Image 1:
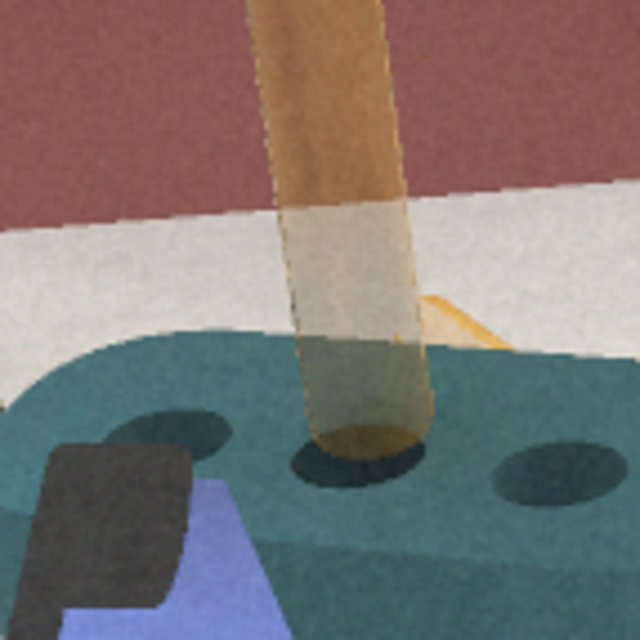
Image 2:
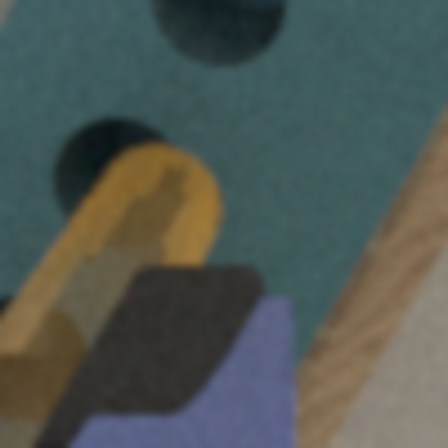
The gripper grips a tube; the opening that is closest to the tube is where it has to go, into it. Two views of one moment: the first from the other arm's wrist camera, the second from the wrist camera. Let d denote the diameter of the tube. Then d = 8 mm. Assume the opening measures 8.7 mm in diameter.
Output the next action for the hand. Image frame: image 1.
Shift the tube 0.1 cm left and 0.3 cm closer to the camera. Then guide it straight in.
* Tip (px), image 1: [373, 432]
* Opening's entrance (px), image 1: [358, 456]
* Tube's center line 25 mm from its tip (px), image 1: [322, 65]
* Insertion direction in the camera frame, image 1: [0.13, 0.84, 0.53]
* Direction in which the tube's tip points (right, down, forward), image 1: [0.13, 0.84, 0.53]
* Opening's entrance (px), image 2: [119, 182]
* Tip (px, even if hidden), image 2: [161, 203]
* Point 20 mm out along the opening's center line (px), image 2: [68, 256]
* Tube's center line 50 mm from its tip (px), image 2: [24, 426]
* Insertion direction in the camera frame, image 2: [-0.01, -0.33, 0.94]
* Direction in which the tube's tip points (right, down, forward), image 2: [-0.01, -0.33, 0.94]
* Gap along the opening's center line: 0.0 cm
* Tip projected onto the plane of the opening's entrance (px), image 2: [161, 203]
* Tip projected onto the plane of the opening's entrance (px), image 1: [373, 434]
